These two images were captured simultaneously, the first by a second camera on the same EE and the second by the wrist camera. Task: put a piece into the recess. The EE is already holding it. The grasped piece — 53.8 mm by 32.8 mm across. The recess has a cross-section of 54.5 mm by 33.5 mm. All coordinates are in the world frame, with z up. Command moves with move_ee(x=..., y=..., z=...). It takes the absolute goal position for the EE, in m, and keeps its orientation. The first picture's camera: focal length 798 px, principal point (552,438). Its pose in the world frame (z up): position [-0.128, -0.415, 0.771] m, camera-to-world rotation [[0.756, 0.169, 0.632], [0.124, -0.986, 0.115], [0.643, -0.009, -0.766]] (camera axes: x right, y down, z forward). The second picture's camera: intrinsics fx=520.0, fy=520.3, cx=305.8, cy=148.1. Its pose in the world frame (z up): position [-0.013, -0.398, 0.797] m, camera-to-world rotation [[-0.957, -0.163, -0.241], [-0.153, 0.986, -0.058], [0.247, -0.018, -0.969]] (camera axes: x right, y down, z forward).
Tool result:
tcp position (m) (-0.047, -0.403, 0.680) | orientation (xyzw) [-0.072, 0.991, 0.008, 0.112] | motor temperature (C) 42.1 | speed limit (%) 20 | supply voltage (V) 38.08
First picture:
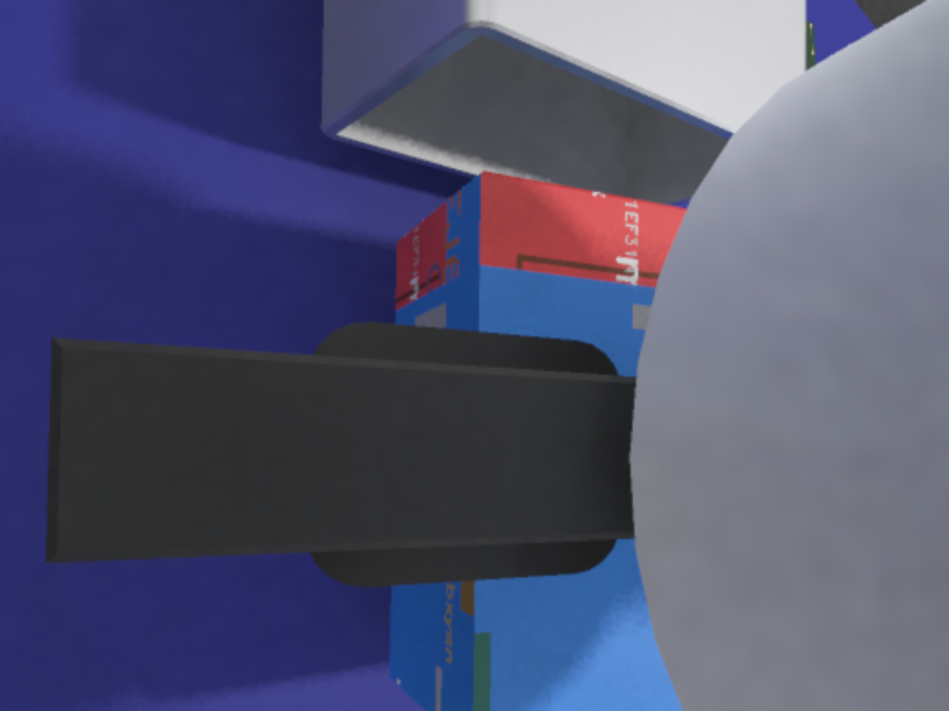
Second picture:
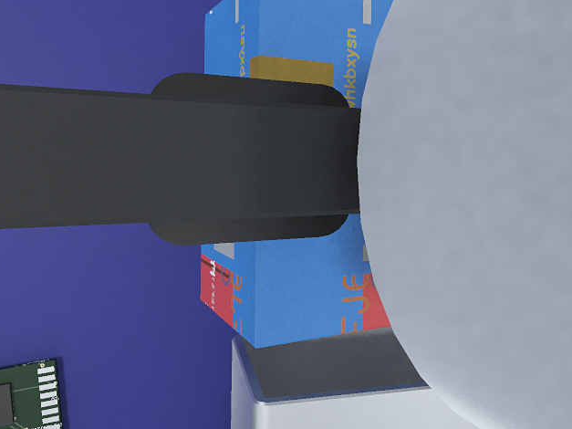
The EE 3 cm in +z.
move_ee(x=-0.047, y=-0.403, z=0.710)
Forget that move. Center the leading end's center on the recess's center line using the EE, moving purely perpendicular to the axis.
move_ee(x=-0.054, y=-0.404, z=0.680)
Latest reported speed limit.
20%
